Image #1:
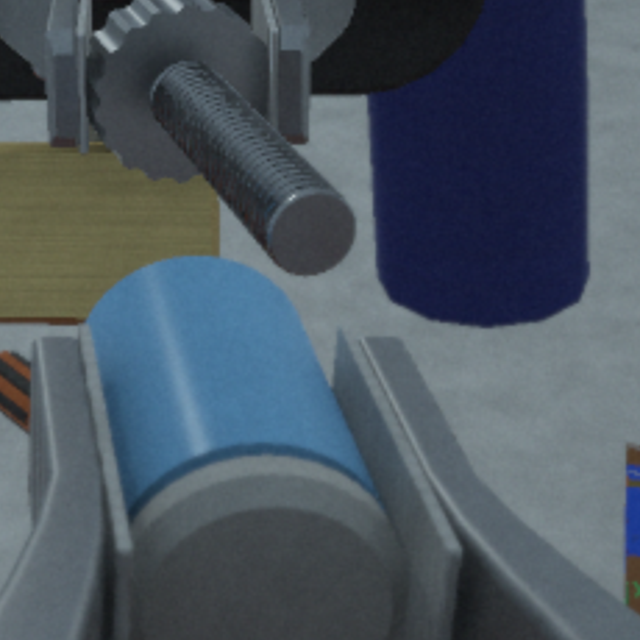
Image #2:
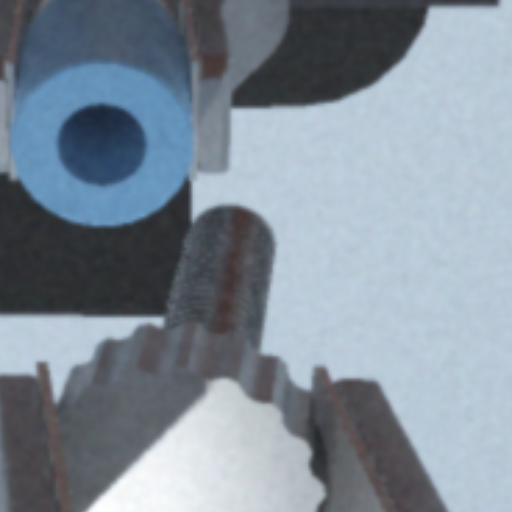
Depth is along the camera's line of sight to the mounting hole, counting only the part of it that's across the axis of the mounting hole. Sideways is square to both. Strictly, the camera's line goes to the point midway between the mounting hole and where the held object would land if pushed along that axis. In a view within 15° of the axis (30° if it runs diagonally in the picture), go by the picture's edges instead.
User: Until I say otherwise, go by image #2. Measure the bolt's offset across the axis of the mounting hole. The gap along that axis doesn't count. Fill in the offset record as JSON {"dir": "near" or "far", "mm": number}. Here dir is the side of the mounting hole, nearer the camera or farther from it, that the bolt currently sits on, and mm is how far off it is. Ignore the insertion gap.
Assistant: {"dir": "far", "mm": 6}

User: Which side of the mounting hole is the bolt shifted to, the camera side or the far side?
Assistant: The far side, 6 mm.

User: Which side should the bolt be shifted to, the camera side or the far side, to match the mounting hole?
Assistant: The camera side, 6 mm.

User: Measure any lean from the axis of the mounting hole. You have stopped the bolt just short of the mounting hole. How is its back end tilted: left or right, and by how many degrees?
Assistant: Left, 9°

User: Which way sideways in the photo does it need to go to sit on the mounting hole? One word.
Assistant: left

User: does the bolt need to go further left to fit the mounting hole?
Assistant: yes

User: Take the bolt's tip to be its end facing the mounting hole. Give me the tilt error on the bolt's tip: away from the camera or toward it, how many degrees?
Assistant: Away from the camera, 2°
